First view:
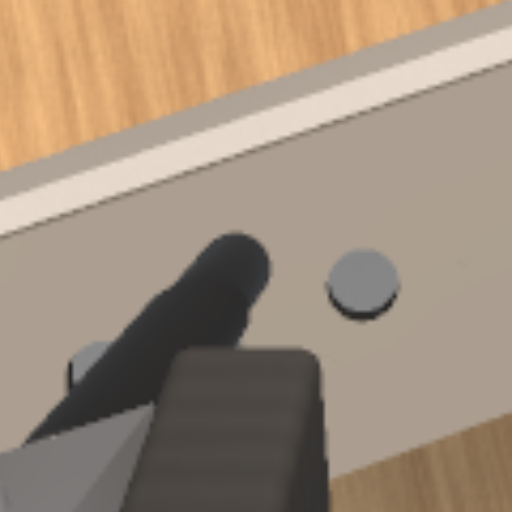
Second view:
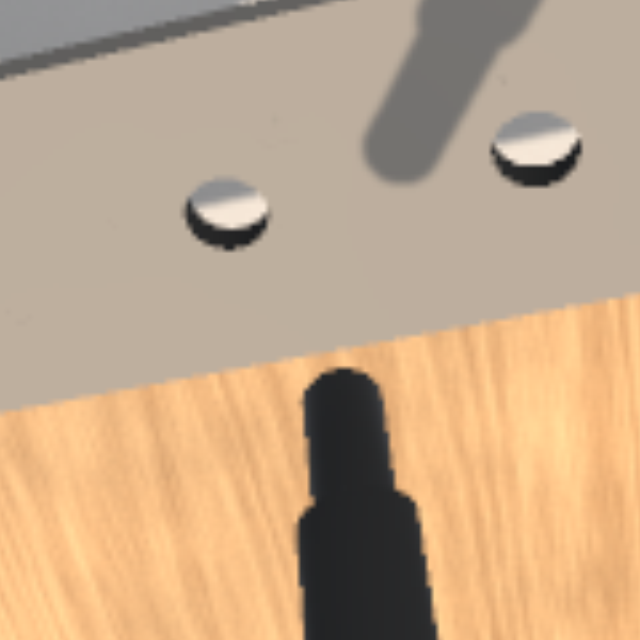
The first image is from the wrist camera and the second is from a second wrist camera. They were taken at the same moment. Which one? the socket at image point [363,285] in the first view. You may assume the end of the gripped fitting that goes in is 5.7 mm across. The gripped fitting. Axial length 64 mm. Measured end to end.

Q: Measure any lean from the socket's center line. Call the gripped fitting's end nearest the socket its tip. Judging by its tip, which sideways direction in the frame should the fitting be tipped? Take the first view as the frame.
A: Left
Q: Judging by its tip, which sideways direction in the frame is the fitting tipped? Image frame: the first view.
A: Right
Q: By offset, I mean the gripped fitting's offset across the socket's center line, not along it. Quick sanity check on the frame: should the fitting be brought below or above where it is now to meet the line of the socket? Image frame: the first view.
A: Below
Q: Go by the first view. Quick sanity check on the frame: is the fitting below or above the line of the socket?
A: Above
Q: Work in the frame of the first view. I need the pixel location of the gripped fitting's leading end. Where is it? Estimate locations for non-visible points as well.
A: (235, 268)
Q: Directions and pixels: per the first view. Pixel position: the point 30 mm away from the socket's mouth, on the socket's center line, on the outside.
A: (352, 401)
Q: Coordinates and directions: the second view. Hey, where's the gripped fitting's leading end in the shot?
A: (342, 398)
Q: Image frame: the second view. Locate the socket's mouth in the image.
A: (226, 214)
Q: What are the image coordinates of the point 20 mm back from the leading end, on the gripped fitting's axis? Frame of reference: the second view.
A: (364, 588)
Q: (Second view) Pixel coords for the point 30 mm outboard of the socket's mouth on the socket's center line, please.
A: (183, 466)
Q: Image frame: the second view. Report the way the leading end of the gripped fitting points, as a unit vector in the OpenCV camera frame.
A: [0.00, -0.59, 0.81]
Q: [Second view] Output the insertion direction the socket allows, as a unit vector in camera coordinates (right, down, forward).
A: [0.12, -0.60, 0.79]
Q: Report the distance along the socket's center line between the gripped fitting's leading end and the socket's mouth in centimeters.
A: 1.45 cm
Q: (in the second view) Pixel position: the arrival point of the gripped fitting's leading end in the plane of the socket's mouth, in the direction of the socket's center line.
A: (351, 283)
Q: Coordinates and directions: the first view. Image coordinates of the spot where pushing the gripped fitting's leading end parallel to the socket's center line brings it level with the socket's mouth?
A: (252, 224)
